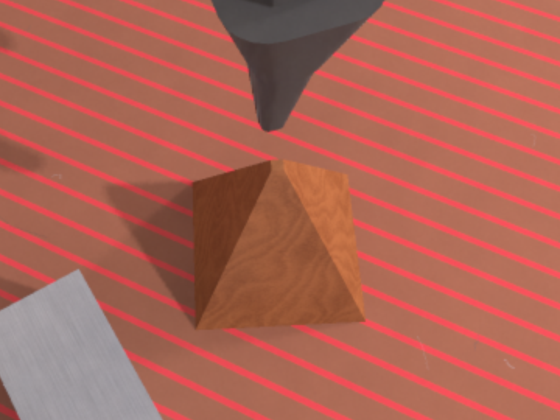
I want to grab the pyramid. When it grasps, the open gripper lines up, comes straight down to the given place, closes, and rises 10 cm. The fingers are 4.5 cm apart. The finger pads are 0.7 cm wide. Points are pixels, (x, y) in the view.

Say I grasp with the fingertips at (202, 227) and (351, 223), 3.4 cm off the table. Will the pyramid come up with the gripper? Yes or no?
Yes
